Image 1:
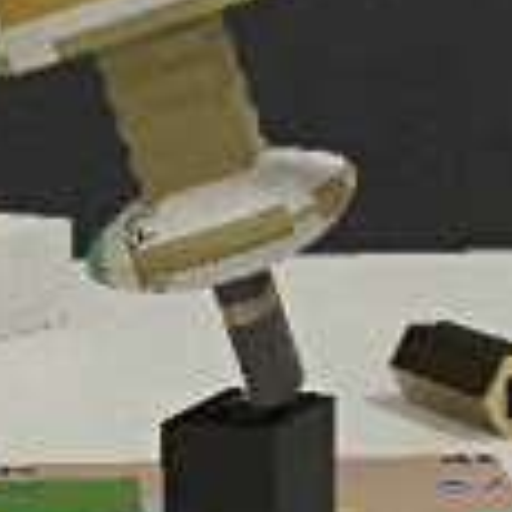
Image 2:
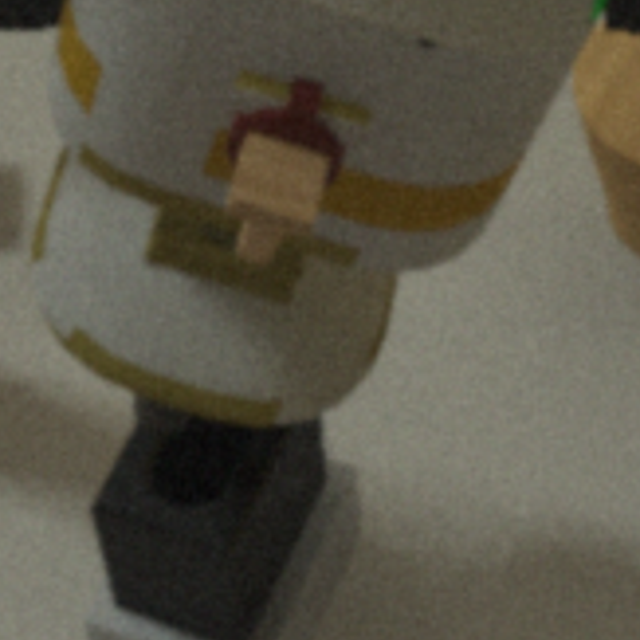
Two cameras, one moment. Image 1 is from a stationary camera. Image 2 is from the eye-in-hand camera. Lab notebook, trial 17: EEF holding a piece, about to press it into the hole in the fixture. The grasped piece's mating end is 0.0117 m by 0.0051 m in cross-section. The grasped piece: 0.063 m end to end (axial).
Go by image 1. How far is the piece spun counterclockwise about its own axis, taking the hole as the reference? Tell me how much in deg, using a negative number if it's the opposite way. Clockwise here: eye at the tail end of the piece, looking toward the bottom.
12

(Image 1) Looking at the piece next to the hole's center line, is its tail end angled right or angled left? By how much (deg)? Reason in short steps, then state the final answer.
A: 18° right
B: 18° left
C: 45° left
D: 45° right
Bottom at [280, 392]
30 mm back along its center line: [189, 122]
If it were straight, that would be at [277, 106]
The difference has a component of 87.8 px left
At about 9.7 px/mm, that's 87.8 / 9.7 = 9.1 mm
Its tail end leans asin(9.1 / 30) = 18° that way, so its bottom points right
So: B

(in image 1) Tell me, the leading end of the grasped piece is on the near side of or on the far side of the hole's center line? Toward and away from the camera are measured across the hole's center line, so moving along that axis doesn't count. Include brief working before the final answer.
Image 1: bottom at [280, 392], hole at [249, 406]
Image 2: bottom at [169, 380], hole at [205, 438]
Let g be the gap along the axis, d the offset away from image 1's camera, and s the offset to the right in image 1
s ≈ 3.2 mm
In image 1 it looks 1.4 mm out along the axis: 0.98 g + 0.19 d = 1.4
In image 2 it looks 5.3 mm out along the axis: 0.54 g - 0.83 d + 0.16 s = 5.3
Solving: g = 2.3 mm, d = -4.3 mm
So: Near side
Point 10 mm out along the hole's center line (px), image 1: [248, 313]
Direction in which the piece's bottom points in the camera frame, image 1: [0.32, 0.93, 0.16]
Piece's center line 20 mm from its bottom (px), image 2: [222, 241]
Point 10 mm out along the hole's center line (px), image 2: [195, 372]
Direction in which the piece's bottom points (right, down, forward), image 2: [-0.23, 0.55, 0.80]
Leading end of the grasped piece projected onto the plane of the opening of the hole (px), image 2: [171, 395]
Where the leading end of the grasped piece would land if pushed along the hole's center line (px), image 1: [280, 413]

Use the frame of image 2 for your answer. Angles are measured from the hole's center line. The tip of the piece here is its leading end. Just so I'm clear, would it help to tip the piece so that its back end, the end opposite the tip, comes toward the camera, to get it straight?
No

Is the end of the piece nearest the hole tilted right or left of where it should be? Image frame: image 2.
left

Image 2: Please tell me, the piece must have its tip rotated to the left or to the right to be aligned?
To the right.
